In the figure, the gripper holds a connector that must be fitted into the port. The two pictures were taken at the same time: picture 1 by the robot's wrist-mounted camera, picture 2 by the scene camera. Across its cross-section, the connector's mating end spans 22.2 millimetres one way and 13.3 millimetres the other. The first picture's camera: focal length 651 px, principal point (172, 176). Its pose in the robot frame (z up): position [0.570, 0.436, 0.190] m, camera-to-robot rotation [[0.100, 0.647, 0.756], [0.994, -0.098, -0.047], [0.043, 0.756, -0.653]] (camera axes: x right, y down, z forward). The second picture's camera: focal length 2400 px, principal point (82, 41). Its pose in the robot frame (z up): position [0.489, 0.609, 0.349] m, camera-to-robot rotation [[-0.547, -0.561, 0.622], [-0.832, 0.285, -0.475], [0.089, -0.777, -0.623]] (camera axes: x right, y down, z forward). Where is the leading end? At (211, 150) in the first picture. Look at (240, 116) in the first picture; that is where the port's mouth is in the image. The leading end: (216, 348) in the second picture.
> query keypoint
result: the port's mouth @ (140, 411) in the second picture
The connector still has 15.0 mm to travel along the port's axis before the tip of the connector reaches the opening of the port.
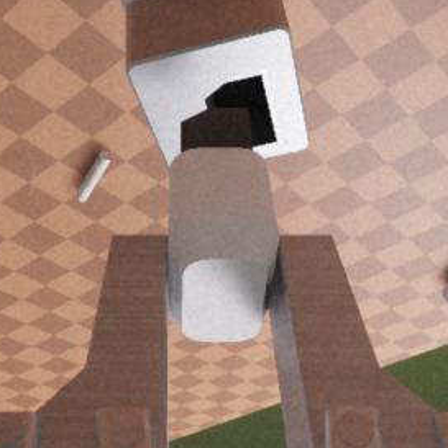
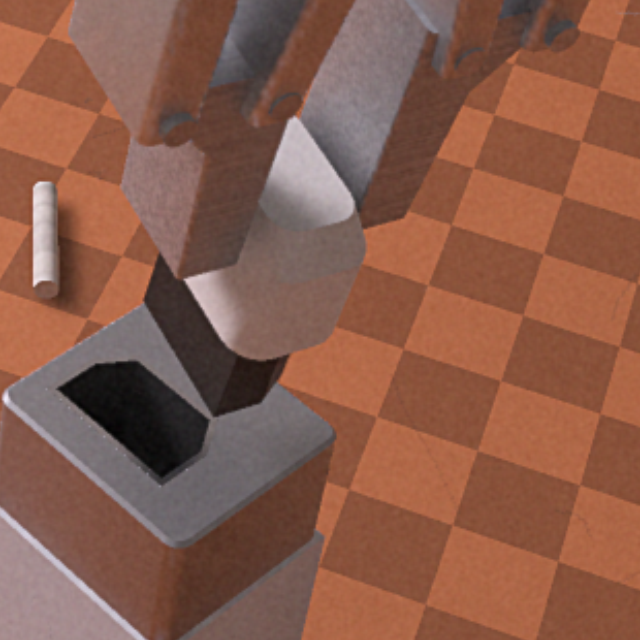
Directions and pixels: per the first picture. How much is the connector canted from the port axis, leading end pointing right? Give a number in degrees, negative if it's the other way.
+1
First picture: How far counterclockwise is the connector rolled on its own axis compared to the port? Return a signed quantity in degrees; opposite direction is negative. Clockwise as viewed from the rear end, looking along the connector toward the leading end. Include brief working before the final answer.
Across its leading end, its midline runs from (180, 150) to (243, 150)
Matched to the port, that would run from (181, 157) to (242, 143)
So it's rolled about 16° clockwise
Answer: -16
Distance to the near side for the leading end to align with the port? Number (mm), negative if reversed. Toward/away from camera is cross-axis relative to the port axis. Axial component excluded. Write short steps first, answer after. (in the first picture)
The first picture: leading end at (211, 150), port at (240, 116)
The second picture: leading end at (216, 348), port at (140, 411)
Let g be the gap along the axis, d the offset away from the first picture's camera, and s the offset to the right in the first picture
s ≈ -7.3 mm
In the first picture it looks 6.0 mm out along the axis: 0.7 g + 0.71 d + 0.02 s = 6.0
In the second picture it looks 9.5 mm across the axis (right is positive): -0.7 d - 0.72 s = 9.5
Solving: g = 14.9 mm, d = -6.1 mm
Answer: -6.1
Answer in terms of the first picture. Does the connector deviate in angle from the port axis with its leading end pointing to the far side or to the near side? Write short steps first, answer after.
Leading end at (211, 150)
30 mm back along its center line: (219, 257)
If it were straight, that would be at (225, 271)
The difference has a component of 13.2 px to the near side
At about 3.06 px/mm, that's 13.2 / 3.06 = 4.3 mm
Its rear end leans asin(4.3 / 30) = 8° that way, so its leading end points to the far side
Answer: far side
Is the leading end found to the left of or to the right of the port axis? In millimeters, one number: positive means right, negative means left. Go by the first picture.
-7.3
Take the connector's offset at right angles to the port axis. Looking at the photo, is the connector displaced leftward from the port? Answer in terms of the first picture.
Yes
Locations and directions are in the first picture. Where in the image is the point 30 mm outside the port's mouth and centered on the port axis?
(257, 219)
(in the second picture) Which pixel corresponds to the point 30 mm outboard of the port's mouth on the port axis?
(162, 267)
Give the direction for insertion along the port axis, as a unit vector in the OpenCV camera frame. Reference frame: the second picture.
[-0.09, 0.78, 0.62]
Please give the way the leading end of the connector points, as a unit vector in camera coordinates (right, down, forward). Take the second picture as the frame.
[-0.19, 0.70, 0.69]
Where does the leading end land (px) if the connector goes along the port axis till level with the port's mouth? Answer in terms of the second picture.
(203, 417)
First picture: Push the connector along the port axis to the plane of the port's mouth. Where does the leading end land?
(206, 102)
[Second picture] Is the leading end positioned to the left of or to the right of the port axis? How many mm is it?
right, 9.5 mm
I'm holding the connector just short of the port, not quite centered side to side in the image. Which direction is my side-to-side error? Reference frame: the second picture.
Rightward.
